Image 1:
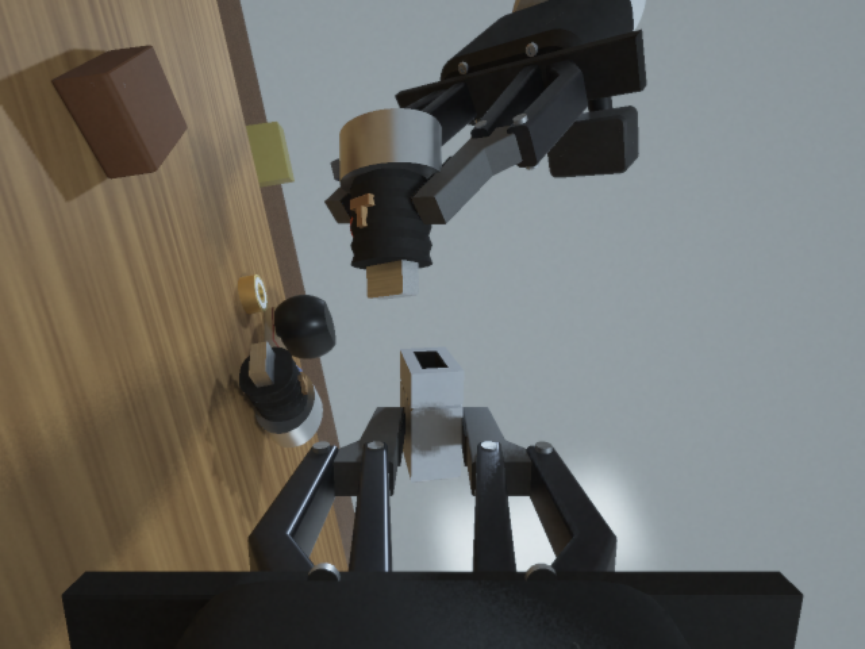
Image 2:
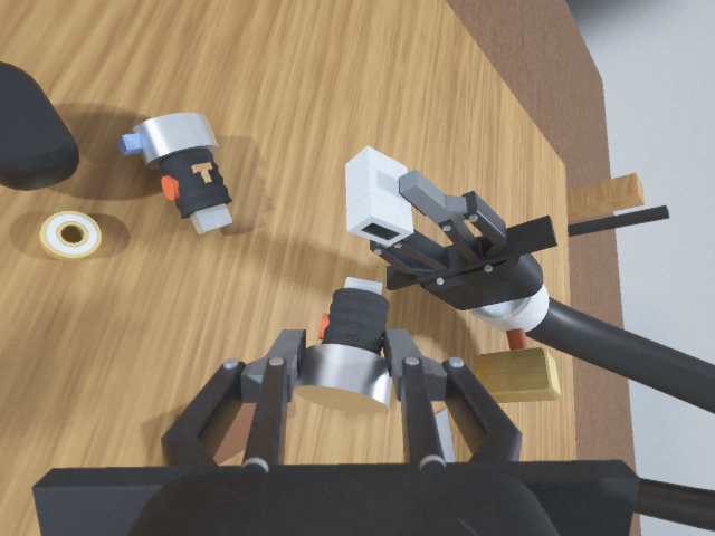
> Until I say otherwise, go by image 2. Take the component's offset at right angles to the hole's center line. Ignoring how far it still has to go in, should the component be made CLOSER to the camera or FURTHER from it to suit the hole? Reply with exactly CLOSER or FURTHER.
CLOSER
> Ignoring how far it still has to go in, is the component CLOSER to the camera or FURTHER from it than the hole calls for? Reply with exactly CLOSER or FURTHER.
FURTHER
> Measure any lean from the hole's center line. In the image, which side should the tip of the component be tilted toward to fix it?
Left
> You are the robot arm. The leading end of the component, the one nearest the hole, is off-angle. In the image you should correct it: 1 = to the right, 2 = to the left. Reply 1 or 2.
2
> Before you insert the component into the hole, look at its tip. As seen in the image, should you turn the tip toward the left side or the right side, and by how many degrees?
The left side, 11.4 degrees
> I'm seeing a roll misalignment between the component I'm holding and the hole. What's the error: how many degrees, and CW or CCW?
37.3° CCW
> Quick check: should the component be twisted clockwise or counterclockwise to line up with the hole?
clockwise
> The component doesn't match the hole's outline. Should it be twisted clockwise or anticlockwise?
clockwise
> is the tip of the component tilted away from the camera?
yes
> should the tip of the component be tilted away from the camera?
no
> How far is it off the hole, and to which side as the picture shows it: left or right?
9.3 mm to the left
